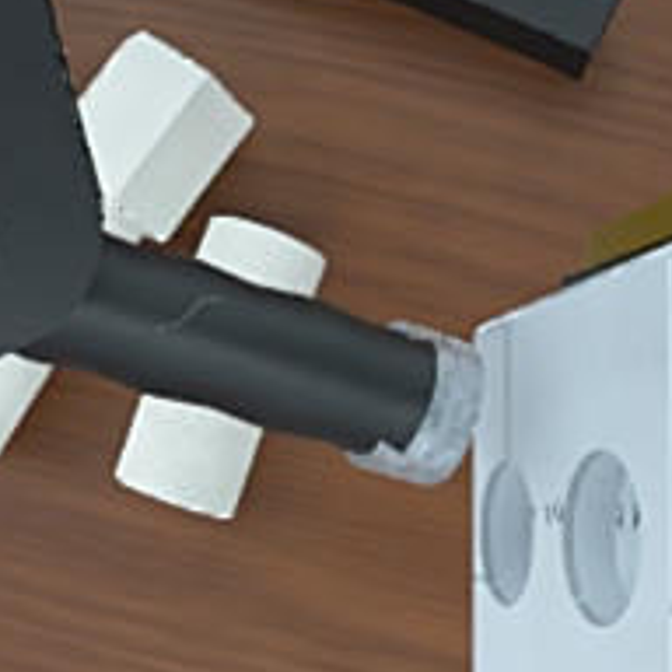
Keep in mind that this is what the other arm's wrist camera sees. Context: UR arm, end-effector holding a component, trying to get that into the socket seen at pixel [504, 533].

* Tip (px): [450, 416]
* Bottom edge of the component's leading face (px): [433, 483]
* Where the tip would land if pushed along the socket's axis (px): [520, 418]
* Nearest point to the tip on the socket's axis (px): [436, 534]
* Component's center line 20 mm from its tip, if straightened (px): [286, 411]
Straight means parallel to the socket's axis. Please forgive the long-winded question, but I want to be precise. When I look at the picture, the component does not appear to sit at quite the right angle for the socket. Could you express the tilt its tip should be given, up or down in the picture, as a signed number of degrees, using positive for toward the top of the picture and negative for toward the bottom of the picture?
+14.6°
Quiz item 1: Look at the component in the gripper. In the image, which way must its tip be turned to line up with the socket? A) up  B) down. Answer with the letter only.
A
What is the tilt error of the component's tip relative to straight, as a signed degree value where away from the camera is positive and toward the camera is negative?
+4.3°
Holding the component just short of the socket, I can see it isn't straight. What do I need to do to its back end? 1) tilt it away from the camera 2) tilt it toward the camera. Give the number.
1
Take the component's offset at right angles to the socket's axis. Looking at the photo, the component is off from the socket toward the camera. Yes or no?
Yes
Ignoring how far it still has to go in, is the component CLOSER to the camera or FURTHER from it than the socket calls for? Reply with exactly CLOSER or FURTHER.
CLOSER
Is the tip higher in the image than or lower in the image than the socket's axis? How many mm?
14.4 mm higher
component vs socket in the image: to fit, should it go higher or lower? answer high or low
low
